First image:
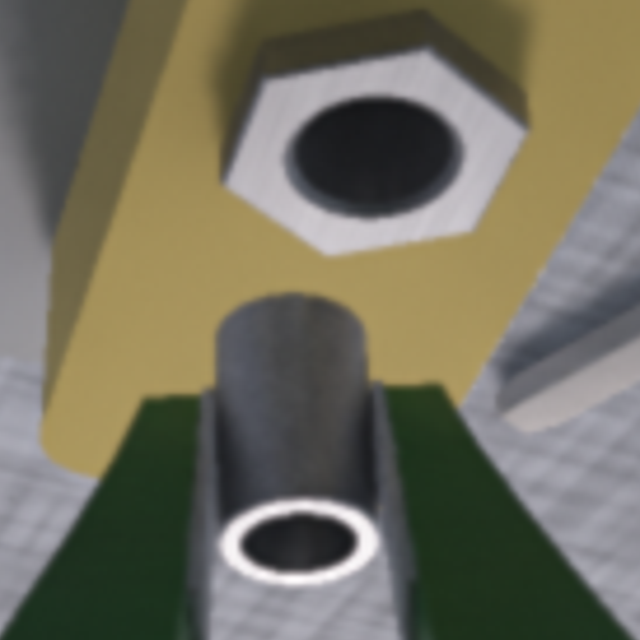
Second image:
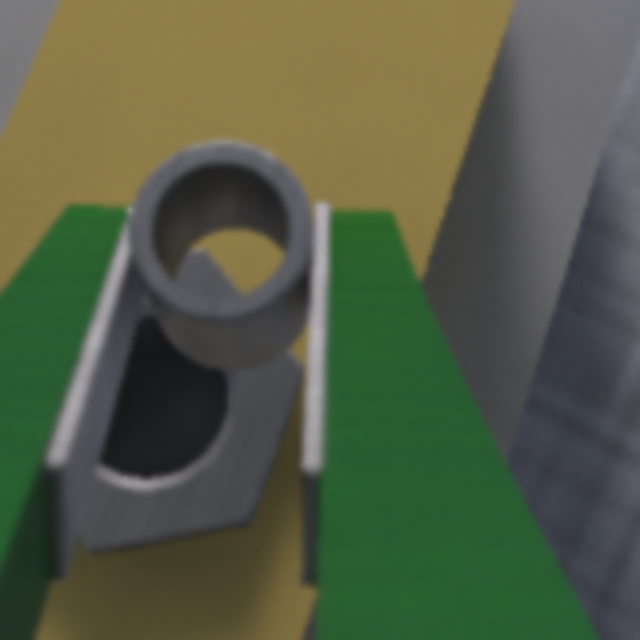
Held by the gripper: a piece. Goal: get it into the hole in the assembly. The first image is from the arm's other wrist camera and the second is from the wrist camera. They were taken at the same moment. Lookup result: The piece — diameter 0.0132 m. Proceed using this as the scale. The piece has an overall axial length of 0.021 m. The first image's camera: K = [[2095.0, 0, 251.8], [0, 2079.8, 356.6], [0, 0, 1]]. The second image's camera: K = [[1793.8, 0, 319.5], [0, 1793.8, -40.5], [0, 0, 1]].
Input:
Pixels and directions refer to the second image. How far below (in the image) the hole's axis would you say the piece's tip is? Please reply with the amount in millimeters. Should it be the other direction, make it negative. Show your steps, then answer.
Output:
Tip at [234, 288], hole at [147, 395]
Gap along the axis ≈ 14.8 mm
Pushed straight in, it lands at [240, 320]
Its miss has a component of 75.2 px up in the image
Scale that way ≈ 11.47 px/mm
Offset = 75.2 / 11.47 = 6.6 mm
=> -6.6
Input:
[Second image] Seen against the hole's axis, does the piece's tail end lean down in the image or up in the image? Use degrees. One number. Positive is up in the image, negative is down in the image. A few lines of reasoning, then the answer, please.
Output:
Tip at [234, 288]
20 mm back along its center line: [221, 231]
If it were straight, that would be at [225, 235]
The difference has a component of 4.2 px up in the image
At about 13.94 px/mm, that's 4.2 / 13.94 = 0.3 mm
Its tail end leans asin(0.3 / 20) = 1° that way, so its tip points down in the image
=> +1
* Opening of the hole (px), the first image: [373, 159]
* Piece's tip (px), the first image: [290, 340]
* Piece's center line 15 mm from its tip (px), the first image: [296, 484]
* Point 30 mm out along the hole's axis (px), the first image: [391, 433]
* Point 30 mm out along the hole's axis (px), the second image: [114, 340]
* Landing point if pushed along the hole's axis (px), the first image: [286, 213]
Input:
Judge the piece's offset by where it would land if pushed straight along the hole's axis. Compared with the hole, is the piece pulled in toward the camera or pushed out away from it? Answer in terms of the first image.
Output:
Pushed out
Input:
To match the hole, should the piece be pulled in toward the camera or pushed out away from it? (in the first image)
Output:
Pulled in
